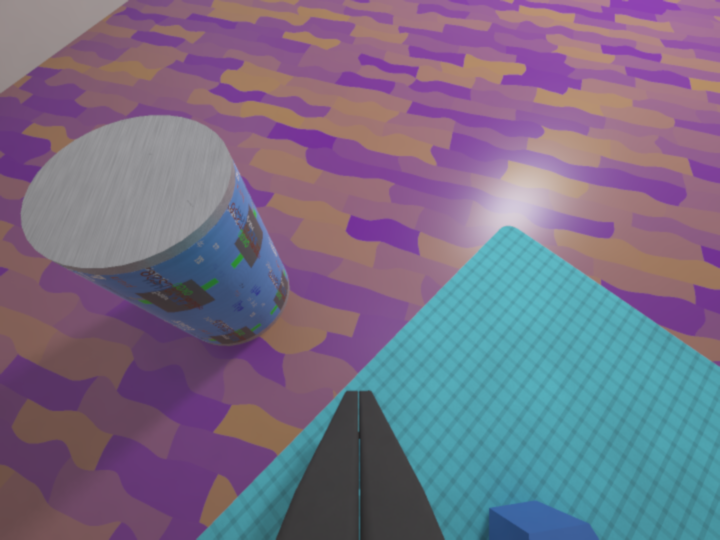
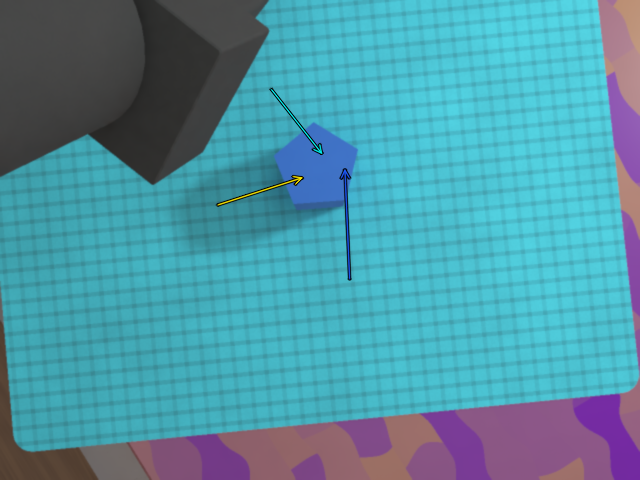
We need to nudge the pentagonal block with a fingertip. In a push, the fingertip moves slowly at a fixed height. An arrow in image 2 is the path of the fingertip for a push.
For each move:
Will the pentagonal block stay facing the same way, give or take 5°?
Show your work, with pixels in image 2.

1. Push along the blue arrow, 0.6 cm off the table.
Center of mass: (317, 171)
Path: (349, 278) to (344, 170)
Looking along the push, its line passes 1.5 cm right of the center of mass.
Pushing on the right turns it counterclockwise.
Answer: No.
